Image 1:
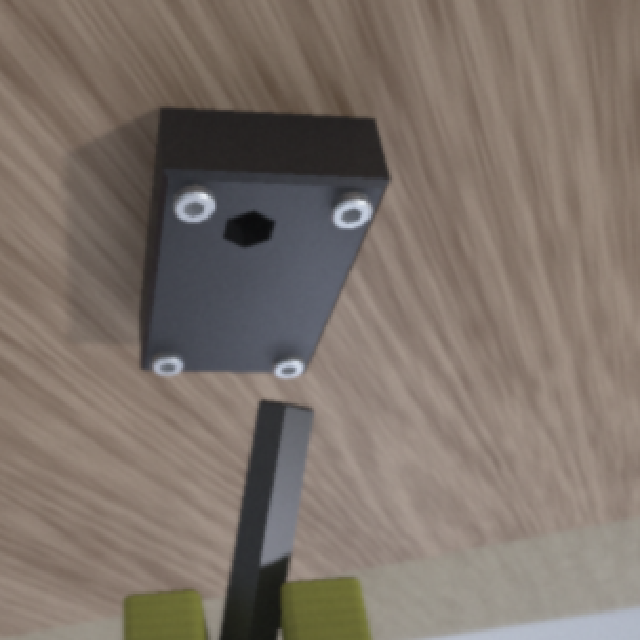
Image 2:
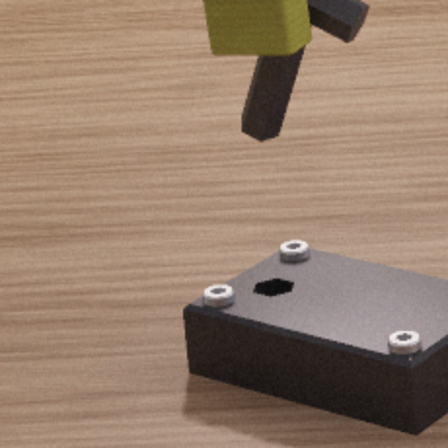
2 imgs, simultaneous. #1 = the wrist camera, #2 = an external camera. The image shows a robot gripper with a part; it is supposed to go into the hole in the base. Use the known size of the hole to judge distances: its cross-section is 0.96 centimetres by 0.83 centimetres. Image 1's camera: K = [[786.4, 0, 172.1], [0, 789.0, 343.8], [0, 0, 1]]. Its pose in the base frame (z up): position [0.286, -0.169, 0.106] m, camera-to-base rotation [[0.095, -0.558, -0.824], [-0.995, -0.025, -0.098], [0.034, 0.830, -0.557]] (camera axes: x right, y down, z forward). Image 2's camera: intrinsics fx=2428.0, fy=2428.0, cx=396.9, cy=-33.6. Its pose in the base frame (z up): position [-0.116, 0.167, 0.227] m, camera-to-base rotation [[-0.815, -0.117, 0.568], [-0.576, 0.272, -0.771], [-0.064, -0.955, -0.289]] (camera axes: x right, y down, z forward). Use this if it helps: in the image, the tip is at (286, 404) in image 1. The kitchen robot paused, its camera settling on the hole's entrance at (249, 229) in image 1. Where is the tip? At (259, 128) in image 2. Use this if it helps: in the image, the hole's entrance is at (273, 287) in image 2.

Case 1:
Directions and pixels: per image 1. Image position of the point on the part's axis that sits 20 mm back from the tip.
(263, 544)
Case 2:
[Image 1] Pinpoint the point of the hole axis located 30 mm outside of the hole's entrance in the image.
(266, 381)
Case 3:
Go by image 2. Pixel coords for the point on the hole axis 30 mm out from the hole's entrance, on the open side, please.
(262, 154)
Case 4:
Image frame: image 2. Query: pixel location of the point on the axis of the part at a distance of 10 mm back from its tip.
(269, 94)
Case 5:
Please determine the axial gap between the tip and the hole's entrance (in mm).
34.9 mm
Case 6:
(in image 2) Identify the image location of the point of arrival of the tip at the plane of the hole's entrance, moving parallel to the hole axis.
(272, 282)
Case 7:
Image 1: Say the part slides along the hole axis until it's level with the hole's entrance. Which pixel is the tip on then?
(262, 222)
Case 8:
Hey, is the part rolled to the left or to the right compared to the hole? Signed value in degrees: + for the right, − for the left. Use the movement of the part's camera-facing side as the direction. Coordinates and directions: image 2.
11.3
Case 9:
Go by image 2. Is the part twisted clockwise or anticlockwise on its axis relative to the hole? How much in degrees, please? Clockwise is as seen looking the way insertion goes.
anticlockwise, 11.3 degrees
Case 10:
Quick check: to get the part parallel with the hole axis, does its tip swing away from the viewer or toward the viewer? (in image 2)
toward
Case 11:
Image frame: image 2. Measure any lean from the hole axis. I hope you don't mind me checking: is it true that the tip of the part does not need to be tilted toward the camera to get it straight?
No
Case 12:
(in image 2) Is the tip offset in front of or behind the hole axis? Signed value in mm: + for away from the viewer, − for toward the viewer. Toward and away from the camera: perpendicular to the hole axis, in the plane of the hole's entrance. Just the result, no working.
2.7
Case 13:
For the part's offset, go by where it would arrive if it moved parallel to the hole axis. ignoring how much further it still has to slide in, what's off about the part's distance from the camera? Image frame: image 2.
it's too far
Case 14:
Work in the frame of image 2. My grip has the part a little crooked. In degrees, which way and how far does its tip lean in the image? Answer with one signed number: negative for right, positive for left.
14.8°
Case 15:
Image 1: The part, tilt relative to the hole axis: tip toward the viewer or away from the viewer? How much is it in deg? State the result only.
toward, 25.4 degrees
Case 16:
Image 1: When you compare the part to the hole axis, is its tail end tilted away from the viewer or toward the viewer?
away
